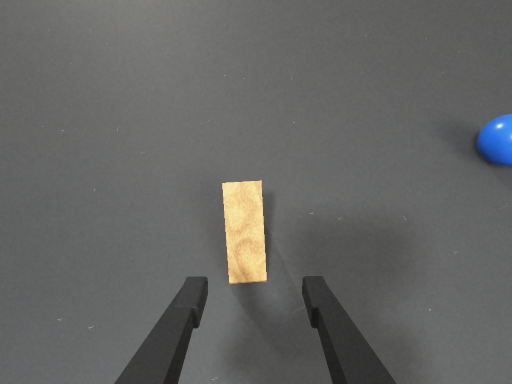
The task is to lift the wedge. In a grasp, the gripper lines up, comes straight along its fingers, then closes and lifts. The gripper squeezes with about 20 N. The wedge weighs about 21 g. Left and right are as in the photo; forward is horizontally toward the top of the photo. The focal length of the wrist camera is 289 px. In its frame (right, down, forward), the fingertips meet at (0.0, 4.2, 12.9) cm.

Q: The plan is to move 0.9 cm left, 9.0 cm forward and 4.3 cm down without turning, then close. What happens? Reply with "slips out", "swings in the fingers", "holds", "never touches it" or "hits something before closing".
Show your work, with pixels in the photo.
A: Open fingertips: (214, 176) and (271, 175)
Their height above the table: 3.1 cm
Way in: clear.
The fingers overlap it by 2.3 cm from their tips.
Width at the pads: 2.5 cm
Once gripped, the pads press on it head-on.
Weight: about 21 g
Center of mass: (244, 227)
The pads can hold that.
Answer: holds

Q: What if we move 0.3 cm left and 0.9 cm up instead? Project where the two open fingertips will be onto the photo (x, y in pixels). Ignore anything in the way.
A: (197, 280) and (296, 280)

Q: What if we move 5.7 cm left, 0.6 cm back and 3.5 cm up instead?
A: (20, 277) and (147, 276)

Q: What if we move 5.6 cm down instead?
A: (220, 308) and (289, 308)

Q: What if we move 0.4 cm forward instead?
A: (208, 276) and (301, 276)

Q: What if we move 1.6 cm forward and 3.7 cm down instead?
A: (219, 274) and (291, 274)

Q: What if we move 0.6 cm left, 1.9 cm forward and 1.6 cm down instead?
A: (203, 257) and (283, 257)
